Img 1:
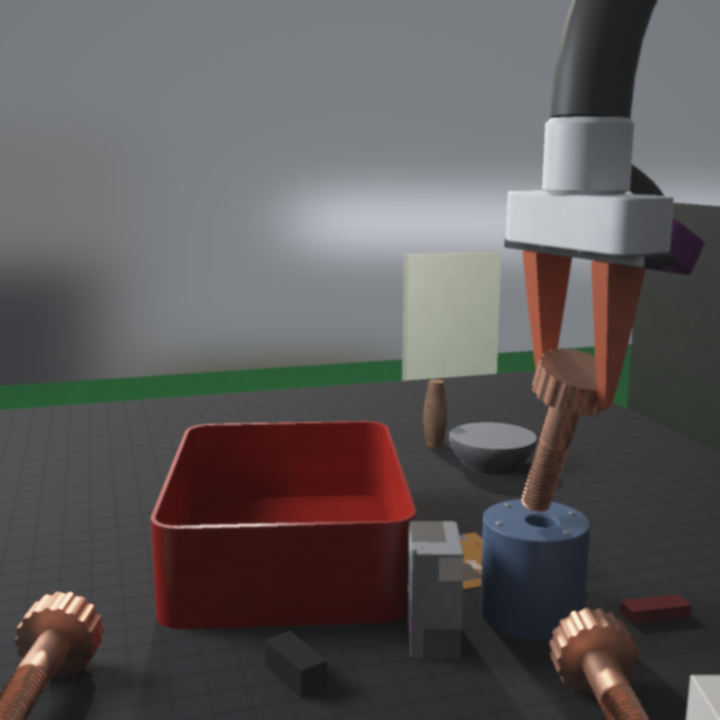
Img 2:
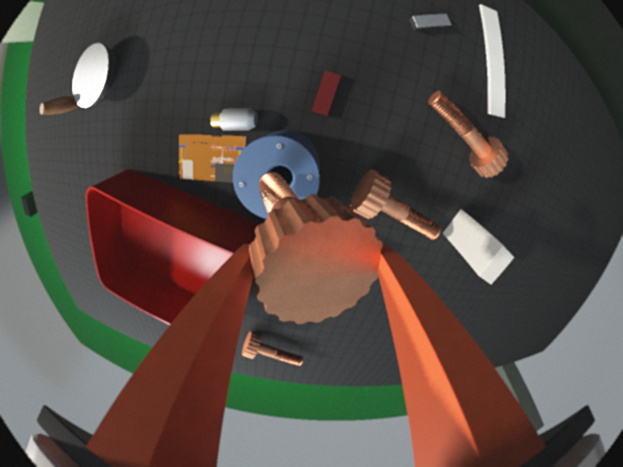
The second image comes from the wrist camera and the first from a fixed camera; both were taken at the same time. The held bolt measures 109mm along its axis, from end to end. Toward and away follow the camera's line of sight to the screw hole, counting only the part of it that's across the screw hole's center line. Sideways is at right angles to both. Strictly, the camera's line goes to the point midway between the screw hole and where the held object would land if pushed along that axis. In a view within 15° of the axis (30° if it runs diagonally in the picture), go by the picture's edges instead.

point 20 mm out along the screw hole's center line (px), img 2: (276, 185)
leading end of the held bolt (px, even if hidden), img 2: (271, 184)
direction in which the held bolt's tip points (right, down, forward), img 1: [-0.14, 0.85, 0.51]
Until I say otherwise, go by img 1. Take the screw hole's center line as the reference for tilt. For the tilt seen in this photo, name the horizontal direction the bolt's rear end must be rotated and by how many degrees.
Left, 11°
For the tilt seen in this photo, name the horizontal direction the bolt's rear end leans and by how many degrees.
Right, 11°
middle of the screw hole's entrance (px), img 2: (280, 178)
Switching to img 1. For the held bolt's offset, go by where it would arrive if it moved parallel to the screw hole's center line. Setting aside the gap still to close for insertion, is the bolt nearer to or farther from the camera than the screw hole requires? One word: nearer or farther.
farther
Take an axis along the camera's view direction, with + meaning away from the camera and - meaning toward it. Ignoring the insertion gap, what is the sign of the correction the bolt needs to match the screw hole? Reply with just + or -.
-
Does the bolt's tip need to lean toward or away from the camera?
It needs to lean toward the camera.
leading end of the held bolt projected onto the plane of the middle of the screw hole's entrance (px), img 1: (534, 518)
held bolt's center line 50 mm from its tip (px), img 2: (286, 210)
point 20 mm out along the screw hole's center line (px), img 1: (543, 492)
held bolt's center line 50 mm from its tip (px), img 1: (554, 444)
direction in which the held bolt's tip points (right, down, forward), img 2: [-0.34, -0.47, 0.82]
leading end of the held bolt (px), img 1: (535, 503)
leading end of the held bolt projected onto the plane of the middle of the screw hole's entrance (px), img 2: (273, 180)
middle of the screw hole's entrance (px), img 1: (541, 520)
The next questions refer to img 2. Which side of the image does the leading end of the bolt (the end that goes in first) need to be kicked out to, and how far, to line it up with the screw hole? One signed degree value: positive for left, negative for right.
-17°
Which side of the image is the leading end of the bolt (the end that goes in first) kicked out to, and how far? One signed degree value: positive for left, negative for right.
17°
